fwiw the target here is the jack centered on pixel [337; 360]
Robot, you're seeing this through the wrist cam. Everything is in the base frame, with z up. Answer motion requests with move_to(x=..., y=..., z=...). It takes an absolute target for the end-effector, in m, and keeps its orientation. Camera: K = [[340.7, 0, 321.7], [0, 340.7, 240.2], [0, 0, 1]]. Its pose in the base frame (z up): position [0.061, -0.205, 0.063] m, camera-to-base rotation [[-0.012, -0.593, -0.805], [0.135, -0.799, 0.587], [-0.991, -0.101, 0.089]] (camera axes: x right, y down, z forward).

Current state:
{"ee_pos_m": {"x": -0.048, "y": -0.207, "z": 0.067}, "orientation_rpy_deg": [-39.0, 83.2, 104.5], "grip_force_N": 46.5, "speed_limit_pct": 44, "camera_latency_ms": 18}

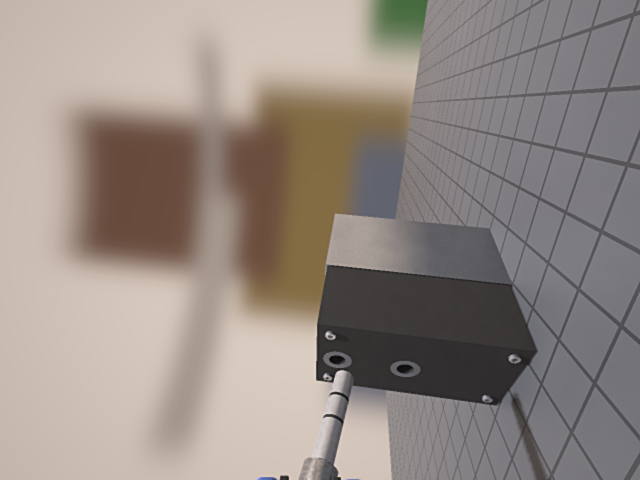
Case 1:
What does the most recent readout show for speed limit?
44%
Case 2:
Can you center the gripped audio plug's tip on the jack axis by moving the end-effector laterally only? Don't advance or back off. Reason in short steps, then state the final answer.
Now at {"x": -0.048, "y": -0.207, "z": 0.067}
Move by {"x": -0.020, "y": -0.005, "z": 0.003}
x: -0.048 - 0.020 = -0.068
y: -0.207 - 0.005 = -0.212
z: 0.067 + 0.003 = 0.070
Answer: move_to(x=-0.068, y=-0.212, z=0.070)
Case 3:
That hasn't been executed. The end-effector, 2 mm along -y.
move_to(x=-0.048, y=-0.209, z=0.067)
